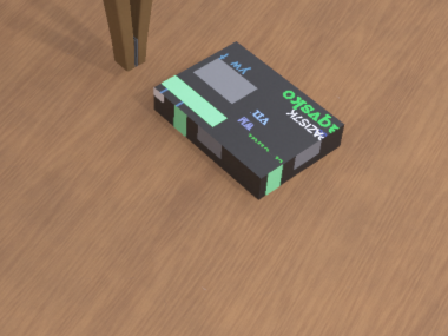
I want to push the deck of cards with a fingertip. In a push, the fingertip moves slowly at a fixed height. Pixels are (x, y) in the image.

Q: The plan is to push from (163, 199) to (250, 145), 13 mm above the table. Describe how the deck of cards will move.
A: It slides, and turns counterclockwise by about 15° (seen from above).
